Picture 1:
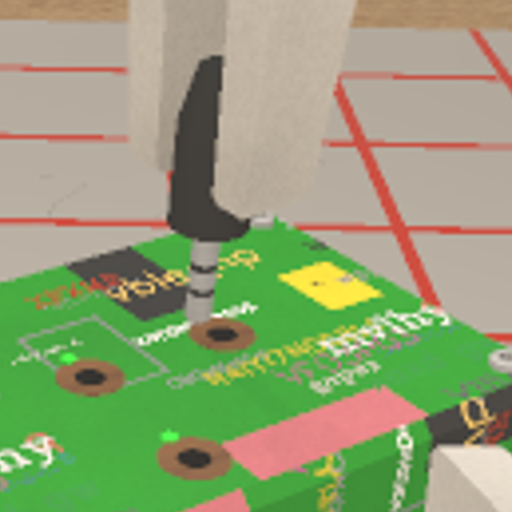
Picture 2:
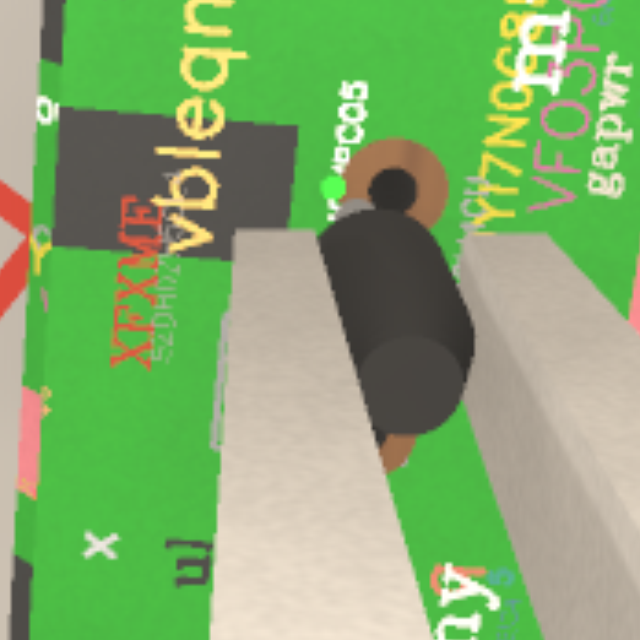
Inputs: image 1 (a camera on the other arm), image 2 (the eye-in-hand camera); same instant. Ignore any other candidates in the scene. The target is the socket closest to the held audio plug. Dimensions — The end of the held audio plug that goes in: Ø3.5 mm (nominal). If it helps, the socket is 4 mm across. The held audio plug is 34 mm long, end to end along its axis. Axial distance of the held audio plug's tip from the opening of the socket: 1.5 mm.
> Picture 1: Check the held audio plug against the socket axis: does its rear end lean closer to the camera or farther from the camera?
Closer

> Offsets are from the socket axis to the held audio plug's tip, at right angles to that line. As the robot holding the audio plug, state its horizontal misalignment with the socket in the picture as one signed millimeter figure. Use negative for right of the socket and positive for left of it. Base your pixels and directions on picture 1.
+3.4 mm

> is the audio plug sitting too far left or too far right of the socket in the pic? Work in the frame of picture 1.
too far left
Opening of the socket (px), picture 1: [222, 334]
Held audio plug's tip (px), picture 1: [197, 319]
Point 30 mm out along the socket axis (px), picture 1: [245, 114]
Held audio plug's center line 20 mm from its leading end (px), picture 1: [213, 178]
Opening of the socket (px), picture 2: [393, 191]
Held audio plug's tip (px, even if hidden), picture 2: [355, 217]
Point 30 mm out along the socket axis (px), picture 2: [430, 322]
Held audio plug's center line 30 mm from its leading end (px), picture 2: [401, 360]
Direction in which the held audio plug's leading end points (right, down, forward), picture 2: [0.00, -0.34, 0.94]
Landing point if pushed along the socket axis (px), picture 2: [354, 212]
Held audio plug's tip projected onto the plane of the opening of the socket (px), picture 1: [196, 329]

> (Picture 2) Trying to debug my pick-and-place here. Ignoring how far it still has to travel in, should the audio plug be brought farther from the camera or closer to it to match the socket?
Closer

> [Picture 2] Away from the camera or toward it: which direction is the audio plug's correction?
Toward the camera.
